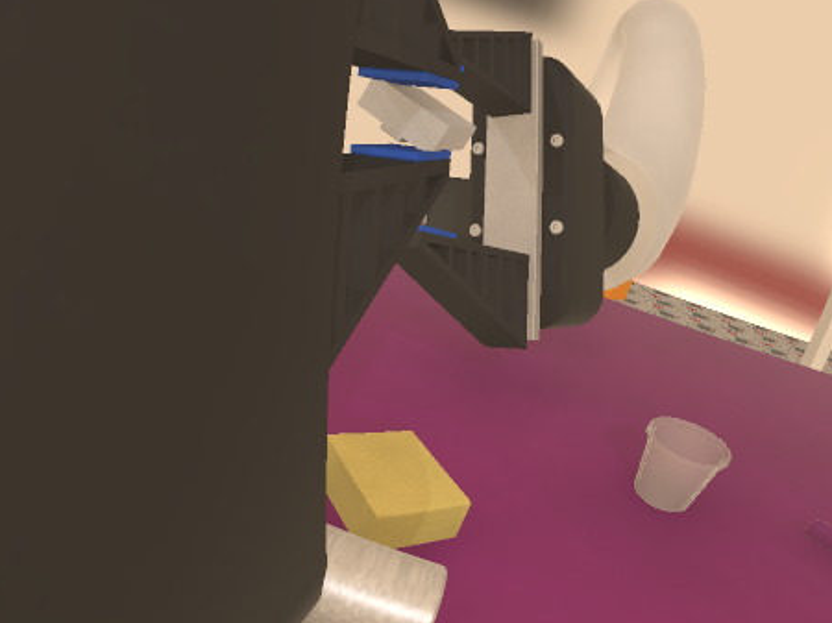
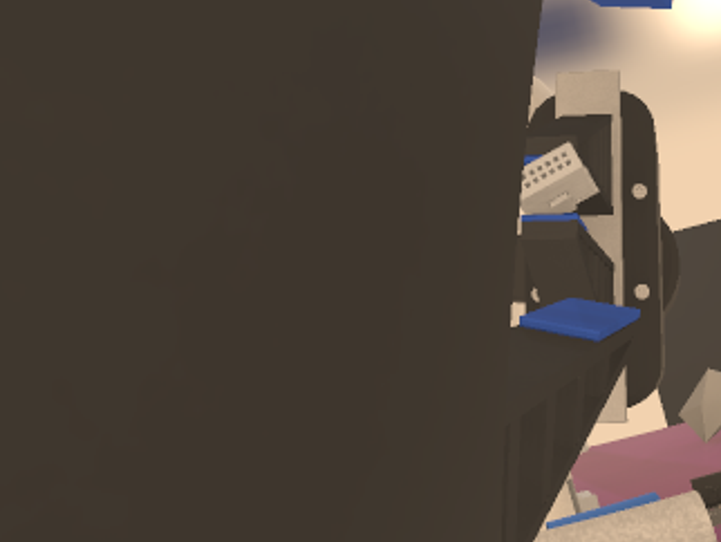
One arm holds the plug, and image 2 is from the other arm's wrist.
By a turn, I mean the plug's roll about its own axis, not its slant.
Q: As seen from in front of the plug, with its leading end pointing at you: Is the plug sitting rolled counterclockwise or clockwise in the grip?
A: Counterclockwise
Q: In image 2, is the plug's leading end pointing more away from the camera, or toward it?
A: Toward
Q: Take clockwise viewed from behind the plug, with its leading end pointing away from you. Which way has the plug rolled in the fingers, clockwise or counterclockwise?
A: Clockwise
